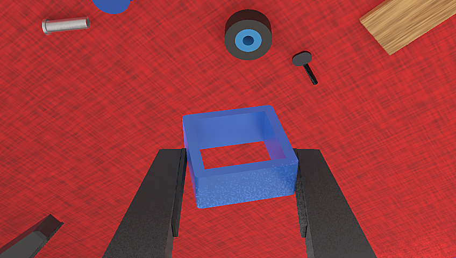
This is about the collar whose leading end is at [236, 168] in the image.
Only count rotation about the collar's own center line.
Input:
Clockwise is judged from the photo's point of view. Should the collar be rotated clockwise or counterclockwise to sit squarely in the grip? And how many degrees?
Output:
Clockwise, 13°
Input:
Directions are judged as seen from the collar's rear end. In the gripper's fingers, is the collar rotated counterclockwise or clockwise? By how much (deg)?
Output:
Counterclockwise, 13°
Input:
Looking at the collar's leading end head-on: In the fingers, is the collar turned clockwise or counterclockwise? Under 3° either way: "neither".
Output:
Clockwise
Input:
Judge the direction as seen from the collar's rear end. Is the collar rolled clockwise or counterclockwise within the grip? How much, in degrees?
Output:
Counterclockwise, 13°
